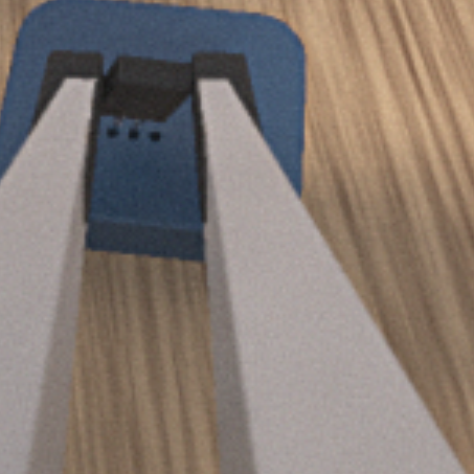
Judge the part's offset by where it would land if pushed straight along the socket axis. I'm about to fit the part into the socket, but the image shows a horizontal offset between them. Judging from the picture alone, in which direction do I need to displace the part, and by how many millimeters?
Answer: Right, 3 mm.
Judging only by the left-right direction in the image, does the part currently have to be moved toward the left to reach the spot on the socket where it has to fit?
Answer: No
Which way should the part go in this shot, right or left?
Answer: It should go right.
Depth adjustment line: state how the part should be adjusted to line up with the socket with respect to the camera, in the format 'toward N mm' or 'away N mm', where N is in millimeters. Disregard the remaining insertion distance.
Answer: toward 2 mm
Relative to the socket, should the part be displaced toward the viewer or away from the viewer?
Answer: Toward the viewer
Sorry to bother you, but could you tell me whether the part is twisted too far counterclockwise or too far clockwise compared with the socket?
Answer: Counterclockwise
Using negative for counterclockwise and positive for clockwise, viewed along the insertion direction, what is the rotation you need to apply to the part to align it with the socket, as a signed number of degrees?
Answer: +6°
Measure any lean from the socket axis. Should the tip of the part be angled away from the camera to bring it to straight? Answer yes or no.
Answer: no
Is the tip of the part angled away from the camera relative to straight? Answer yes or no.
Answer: yes
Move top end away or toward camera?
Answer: away
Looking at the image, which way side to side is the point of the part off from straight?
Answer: Left
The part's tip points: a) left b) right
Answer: a
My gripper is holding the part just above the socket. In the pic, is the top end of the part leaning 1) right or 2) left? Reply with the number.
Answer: 1
